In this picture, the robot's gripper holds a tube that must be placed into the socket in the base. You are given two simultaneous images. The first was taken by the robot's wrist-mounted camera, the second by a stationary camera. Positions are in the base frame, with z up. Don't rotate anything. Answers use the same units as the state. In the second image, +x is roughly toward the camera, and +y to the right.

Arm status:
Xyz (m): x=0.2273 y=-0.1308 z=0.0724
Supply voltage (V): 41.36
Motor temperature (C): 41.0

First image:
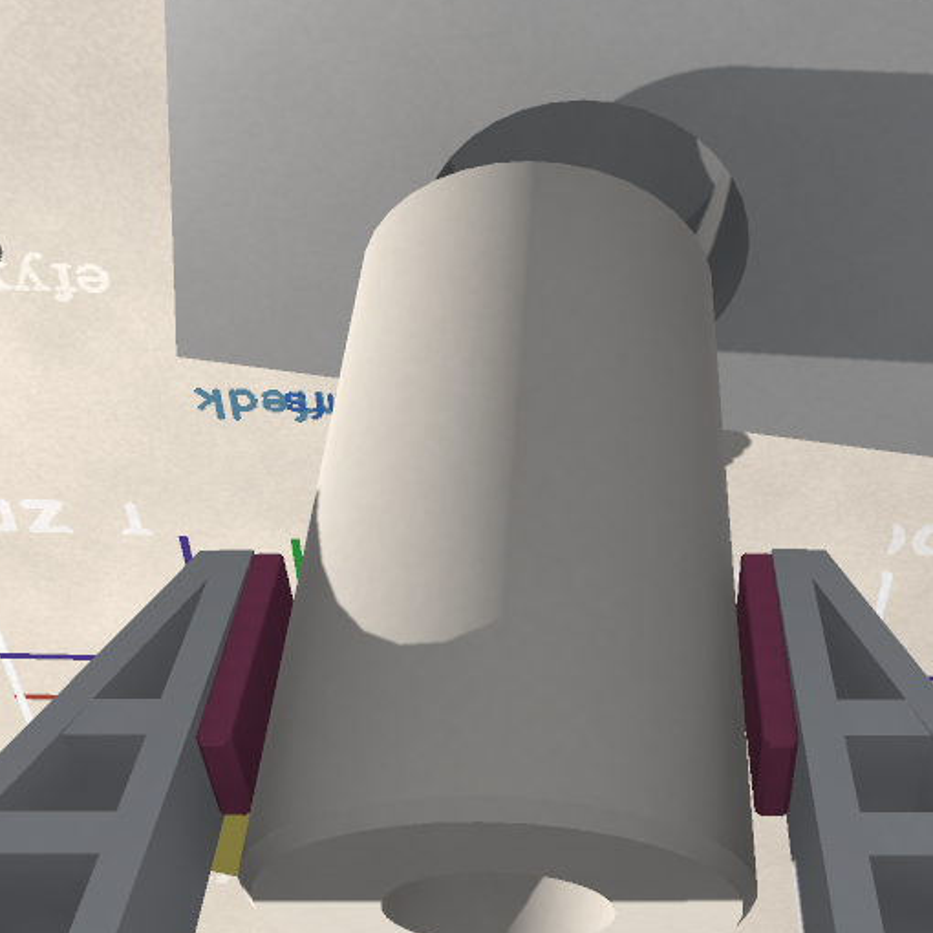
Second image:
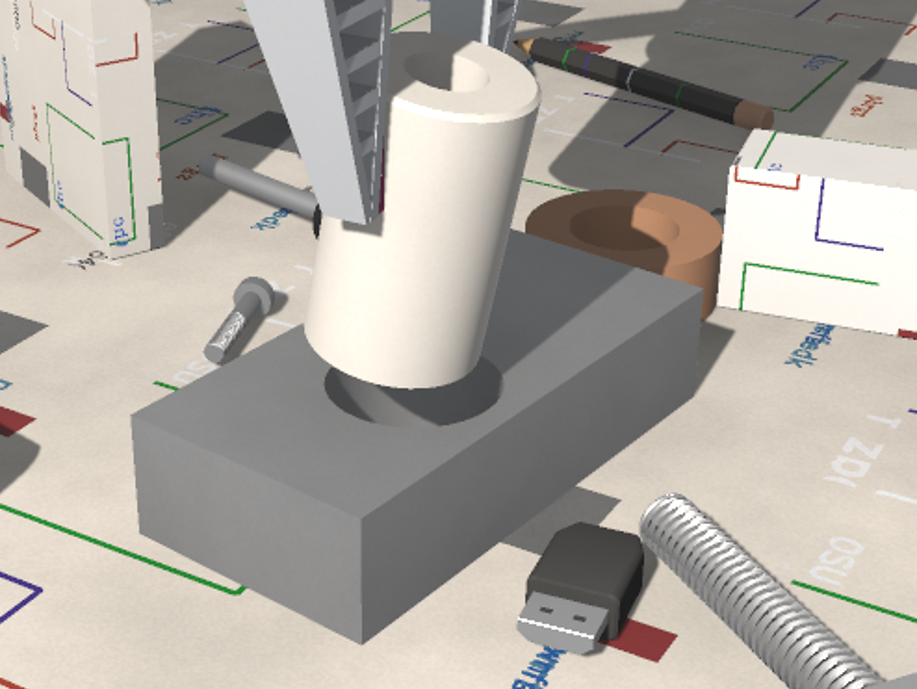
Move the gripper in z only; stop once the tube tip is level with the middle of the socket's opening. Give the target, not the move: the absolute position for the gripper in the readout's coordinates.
x=0.2273 y=-0.1308 z=0.0607
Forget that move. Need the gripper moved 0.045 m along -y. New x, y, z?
x=0.2273 y=-0.1758 z=0.0724
